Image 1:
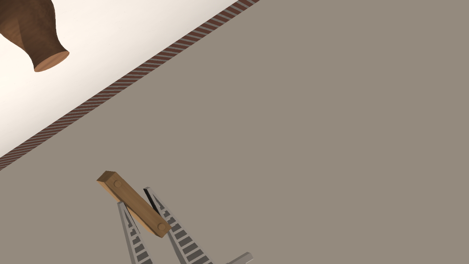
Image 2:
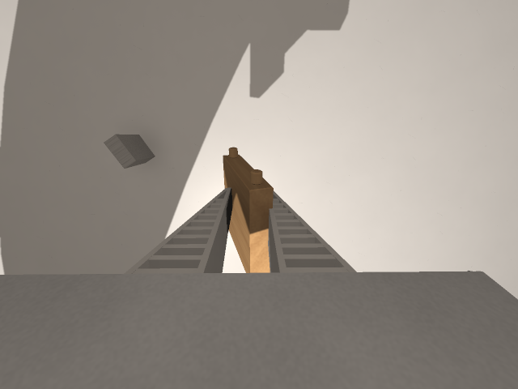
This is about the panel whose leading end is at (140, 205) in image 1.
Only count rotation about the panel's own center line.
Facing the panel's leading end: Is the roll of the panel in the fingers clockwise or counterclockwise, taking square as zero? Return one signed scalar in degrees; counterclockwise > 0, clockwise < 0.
17.8
